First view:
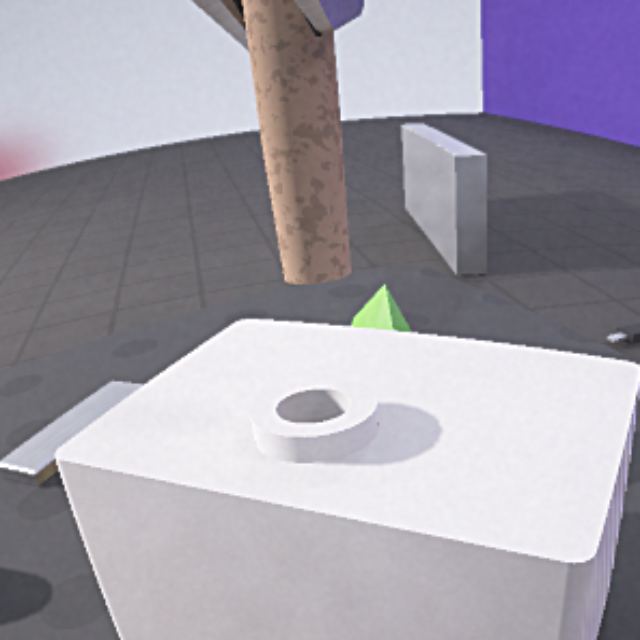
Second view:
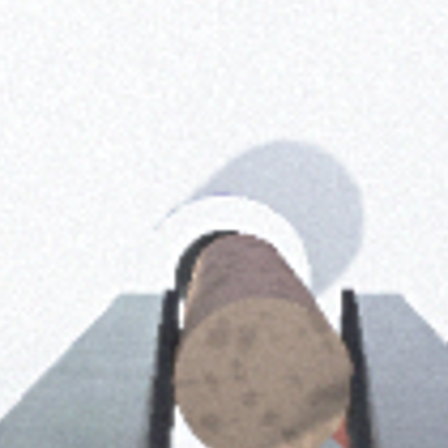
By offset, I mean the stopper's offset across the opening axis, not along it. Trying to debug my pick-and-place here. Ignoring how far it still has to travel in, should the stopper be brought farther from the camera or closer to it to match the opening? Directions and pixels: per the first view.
Closer
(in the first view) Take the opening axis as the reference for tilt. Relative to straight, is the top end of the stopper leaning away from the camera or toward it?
It leans 2 degrees away from the camera.
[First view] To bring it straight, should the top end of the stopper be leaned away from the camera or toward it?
Lean it 2 degrees toward the camera.
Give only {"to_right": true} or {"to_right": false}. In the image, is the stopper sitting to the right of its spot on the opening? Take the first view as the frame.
{"to_right": true}
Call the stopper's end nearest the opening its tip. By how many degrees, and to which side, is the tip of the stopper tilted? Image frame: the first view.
2° to the right
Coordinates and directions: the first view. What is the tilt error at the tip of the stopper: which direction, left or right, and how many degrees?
Right, 2°
